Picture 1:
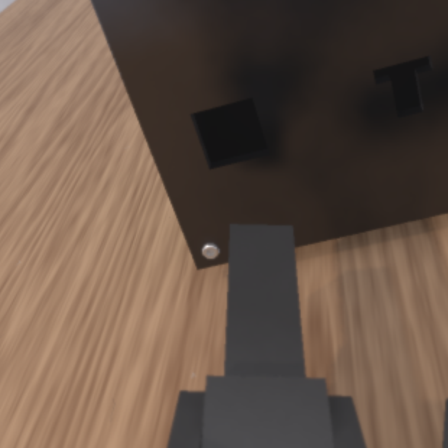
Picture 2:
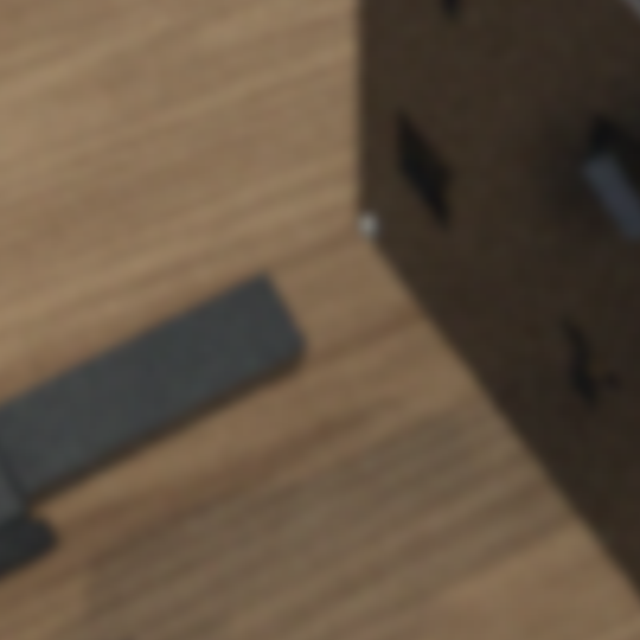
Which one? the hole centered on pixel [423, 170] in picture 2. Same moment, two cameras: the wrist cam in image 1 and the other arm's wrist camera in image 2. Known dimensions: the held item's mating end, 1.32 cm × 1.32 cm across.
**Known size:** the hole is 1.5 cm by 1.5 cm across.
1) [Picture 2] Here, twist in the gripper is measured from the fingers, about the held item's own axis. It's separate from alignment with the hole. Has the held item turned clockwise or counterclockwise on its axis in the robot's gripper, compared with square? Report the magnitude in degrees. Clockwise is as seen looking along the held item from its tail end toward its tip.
0°
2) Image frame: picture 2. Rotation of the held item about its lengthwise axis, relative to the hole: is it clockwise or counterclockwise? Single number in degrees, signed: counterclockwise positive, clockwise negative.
-18
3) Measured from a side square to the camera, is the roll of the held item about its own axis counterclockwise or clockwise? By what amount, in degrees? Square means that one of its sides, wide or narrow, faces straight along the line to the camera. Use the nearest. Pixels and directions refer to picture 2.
Hard to tell from this view: probably between 10° clockwise and 24° counterclockwise. I'd look again from closer, or from another side.
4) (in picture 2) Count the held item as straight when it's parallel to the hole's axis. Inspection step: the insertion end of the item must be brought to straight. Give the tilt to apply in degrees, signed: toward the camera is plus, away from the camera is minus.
-2°
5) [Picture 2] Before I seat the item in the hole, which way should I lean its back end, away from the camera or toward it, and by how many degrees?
Toward the camera, by 2 degrees.
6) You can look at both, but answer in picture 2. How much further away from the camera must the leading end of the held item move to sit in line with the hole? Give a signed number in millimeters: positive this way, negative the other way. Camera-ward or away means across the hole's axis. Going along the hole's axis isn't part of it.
-12.4
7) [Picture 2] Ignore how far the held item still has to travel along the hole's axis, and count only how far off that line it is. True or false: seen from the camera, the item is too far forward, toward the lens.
False
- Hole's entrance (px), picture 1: (230, 134)
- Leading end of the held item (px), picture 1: (260, 249)
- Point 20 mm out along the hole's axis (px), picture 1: (226, 174)
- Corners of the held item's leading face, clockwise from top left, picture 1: (230, 223), (292, 225), (288, 274), (229, 273)
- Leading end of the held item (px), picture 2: (284, 320)
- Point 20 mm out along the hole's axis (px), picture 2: (305, 224)
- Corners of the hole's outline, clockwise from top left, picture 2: (397, 103), (453, 171), (448, 235), (395, 168)
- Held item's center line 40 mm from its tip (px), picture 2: (39, 446)
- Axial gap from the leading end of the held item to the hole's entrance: 25.6 mm
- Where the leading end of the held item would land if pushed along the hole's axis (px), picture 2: (429, 249)
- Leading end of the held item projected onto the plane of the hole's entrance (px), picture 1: (260, 191)
